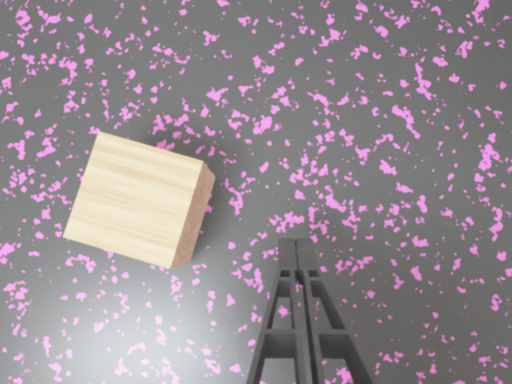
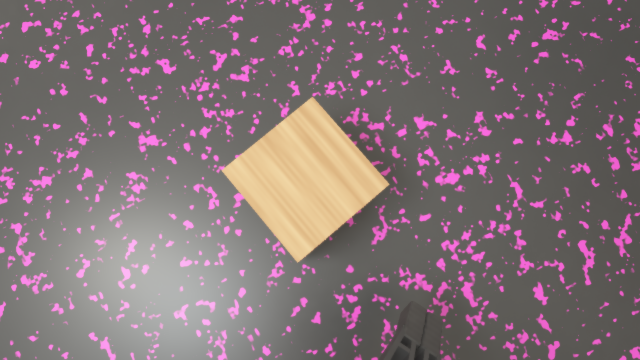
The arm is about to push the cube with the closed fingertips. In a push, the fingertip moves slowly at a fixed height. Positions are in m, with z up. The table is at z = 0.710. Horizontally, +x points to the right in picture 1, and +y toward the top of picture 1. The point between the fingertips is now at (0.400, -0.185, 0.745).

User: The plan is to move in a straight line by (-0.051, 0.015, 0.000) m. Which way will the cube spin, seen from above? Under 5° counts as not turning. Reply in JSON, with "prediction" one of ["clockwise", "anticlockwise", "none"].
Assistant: {"prediction": "none"}
